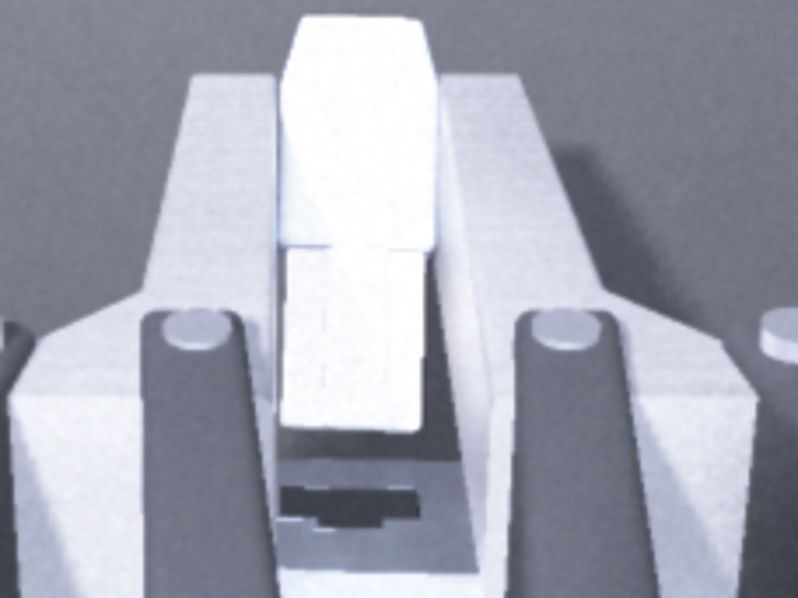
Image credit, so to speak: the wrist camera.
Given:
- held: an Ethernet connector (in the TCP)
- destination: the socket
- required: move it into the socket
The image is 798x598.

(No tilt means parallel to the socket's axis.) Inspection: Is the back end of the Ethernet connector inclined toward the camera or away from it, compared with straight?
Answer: The back end is inclined 21.1° away from the camera.
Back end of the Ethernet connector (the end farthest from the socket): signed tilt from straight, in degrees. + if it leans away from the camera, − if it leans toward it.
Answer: 21.1°
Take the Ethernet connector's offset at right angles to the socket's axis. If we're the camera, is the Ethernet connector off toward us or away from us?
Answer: toward us
